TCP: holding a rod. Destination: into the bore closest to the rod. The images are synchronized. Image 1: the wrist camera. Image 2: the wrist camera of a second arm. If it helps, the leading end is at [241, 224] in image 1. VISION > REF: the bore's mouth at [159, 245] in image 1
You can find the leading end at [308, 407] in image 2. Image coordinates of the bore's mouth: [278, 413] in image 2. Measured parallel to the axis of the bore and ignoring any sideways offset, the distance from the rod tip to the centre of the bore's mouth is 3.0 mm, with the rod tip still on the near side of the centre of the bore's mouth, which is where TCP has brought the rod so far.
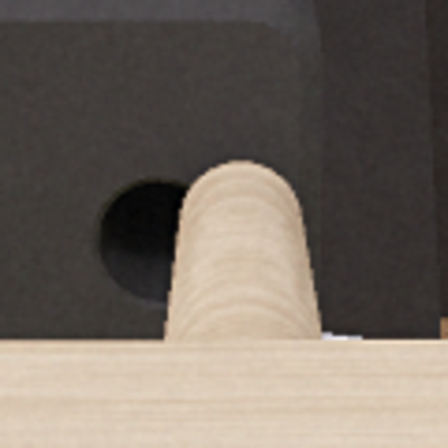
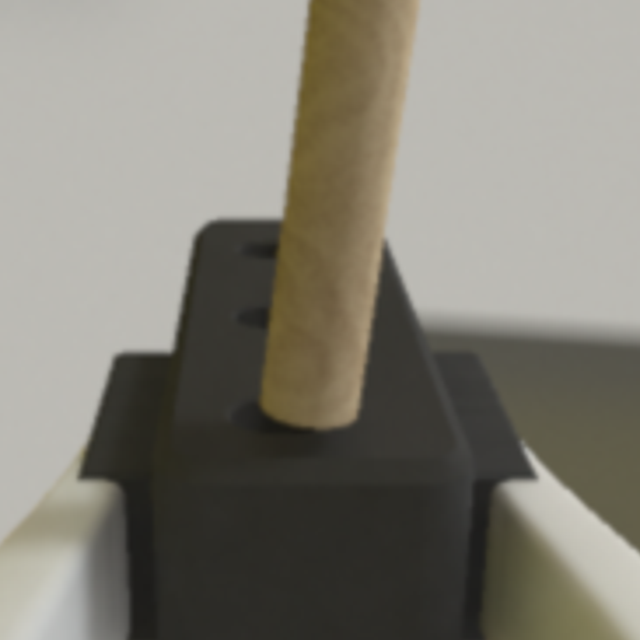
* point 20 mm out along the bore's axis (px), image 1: [145, 355]
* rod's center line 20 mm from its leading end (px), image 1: [242, 299]
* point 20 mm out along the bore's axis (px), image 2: [280, 198]
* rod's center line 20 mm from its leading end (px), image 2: [339, 180]
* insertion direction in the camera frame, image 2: [0.00, 0.93, 0.37]
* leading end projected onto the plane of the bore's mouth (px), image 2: [308, 438]
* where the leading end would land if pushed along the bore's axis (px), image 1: [241, 210]
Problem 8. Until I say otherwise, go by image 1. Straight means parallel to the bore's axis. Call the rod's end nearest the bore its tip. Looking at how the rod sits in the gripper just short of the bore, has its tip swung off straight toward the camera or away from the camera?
Its tip has swung 6° away from the camera.
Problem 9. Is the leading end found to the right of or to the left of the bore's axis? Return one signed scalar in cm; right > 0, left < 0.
0.56
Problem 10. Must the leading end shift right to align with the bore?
no
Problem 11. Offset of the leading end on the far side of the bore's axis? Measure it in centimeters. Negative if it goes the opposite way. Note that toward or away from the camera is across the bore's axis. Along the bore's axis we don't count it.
-0.30
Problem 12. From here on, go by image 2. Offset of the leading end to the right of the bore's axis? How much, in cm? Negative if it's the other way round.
0.27
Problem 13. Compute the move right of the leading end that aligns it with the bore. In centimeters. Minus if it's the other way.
-0.27
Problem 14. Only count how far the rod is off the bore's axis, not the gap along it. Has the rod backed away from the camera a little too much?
No
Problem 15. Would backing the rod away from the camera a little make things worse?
No
